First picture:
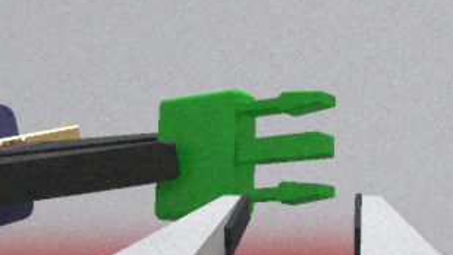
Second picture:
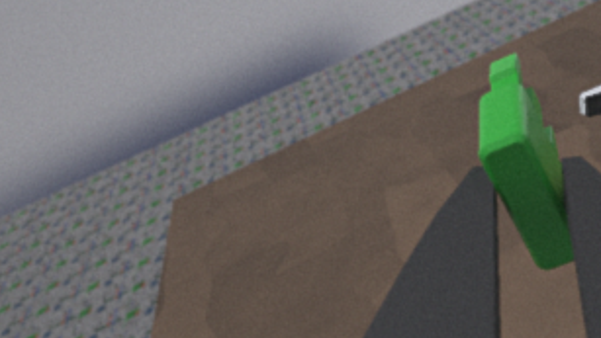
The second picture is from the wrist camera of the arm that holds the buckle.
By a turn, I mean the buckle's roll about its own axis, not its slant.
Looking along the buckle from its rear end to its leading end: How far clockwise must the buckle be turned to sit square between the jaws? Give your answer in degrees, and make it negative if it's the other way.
+18

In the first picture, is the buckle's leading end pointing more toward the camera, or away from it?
Toward

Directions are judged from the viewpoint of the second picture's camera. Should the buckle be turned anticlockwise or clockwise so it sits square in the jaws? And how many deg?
18 degrees clockwise

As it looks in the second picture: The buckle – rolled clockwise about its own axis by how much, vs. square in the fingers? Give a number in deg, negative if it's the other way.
-18
